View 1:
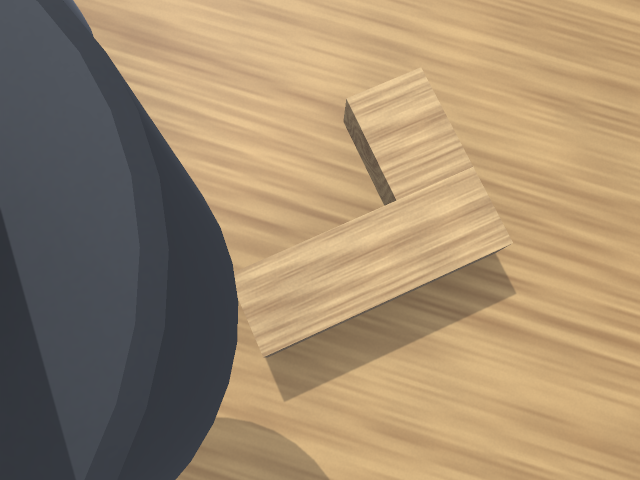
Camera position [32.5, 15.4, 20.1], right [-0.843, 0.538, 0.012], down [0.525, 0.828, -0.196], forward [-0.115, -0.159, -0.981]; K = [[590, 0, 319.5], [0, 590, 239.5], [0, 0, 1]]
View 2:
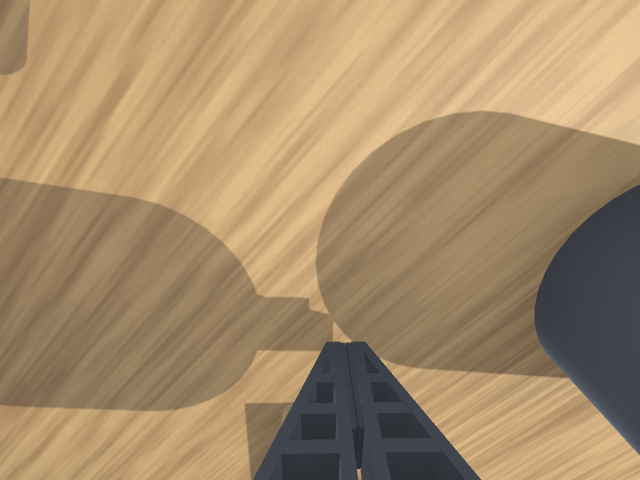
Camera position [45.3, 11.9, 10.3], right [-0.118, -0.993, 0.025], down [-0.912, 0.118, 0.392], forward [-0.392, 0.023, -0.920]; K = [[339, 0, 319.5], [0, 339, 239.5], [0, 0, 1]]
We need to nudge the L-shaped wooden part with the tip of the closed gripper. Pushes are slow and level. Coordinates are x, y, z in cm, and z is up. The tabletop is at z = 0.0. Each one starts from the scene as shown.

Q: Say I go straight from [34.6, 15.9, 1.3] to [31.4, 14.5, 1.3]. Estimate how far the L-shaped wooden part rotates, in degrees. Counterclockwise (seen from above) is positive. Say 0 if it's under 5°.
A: -12

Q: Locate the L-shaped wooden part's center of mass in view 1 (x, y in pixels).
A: [380, 225]

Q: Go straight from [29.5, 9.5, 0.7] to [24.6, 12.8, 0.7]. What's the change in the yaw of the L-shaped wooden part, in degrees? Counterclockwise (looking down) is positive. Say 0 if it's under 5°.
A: -39

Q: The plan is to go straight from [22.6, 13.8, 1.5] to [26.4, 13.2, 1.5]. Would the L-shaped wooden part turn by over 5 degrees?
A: No.
